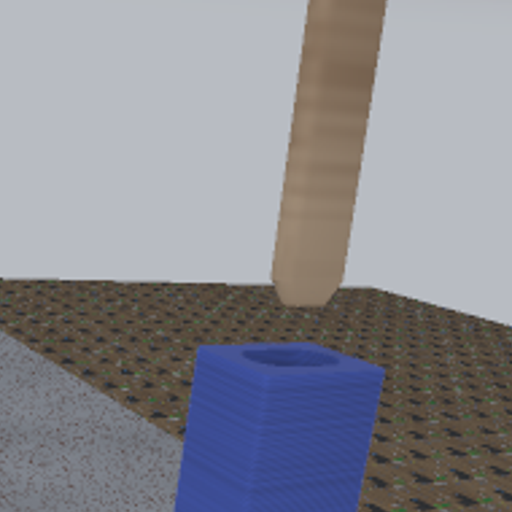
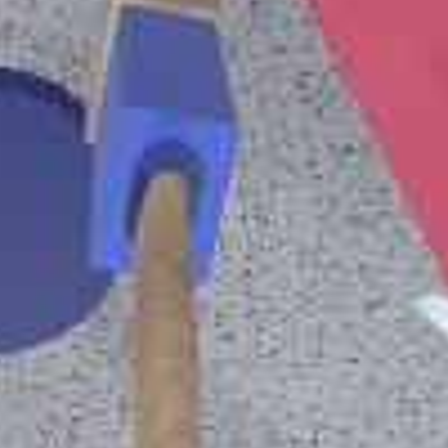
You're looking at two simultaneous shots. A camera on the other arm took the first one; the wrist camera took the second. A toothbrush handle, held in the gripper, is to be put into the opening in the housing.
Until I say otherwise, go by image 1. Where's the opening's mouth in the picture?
(290, 357)

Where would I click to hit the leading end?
(303, 304)

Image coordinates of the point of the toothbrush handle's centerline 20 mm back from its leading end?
(321, 177)

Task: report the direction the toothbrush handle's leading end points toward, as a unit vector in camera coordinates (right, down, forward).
[-0.07, 0.96, 0.27]

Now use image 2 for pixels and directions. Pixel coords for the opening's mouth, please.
(164, 197)

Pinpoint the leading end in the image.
(159, 203)

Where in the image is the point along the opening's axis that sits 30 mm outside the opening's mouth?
(169, 273)

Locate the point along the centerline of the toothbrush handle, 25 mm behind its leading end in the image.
(162, 274)

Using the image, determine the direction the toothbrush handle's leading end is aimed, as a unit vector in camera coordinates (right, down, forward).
[0.00, -0.31, 0.95]

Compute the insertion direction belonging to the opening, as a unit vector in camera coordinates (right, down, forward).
[-0.01, -0.28, 0.96]

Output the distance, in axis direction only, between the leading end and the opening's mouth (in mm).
8.5

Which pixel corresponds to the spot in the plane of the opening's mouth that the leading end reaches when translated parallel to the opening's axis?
(158, 183)

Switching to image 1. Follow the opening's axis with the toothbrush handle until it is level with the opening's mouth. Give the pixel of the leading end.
(294, 355)

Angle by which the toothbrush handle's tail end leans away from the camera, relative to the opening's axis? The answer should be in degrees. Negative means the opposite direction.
-1.1

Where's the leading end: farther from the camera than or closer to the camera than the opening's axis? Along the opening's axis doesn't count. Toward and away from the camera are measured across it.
Farther

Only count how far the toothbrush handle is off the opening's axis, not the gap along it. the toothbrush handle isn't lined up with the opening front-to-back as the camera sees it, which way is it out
back, away from the camera

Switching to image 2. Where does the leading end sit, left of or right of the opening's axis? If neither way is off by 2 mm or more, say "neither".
neither
